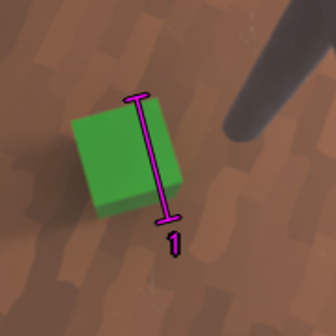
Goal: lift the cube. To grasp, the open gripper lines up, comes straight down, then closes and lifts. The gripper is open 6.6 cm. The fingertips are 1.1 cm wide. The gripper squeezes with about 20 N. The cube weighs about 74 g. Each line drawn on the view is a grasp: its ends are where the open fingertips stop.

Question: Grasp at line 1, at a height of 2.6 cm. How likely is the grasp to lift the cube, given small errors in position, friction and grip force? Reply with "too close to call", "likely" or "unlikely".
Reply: likely
